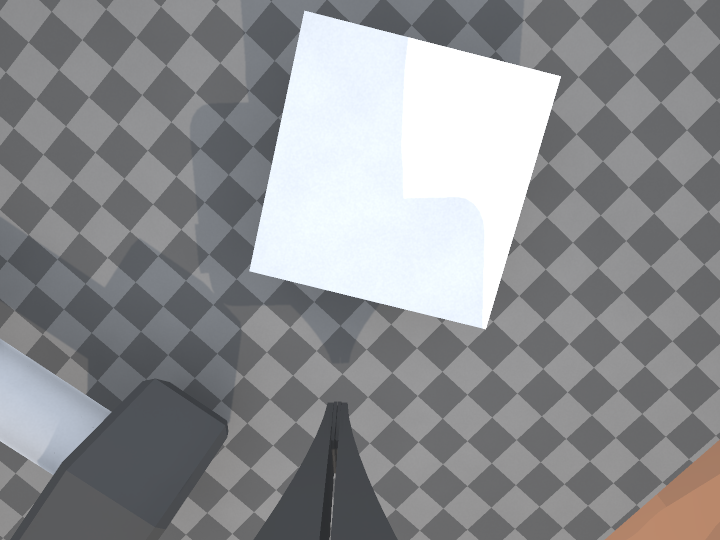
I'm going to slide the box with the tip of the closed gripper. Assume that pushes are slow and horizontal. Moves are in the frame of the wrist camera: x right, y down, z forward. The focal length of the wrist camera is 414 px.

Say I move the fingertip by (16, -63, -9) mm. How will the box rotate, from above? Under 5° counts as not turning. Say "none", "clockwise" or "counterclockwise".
none

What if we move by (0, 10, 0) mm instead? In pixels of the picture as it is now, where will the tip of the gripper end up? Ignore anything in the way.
(338, 446)

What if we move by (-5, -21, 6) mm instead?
(325, 355)

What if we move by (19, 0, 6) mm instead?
(389, 411)
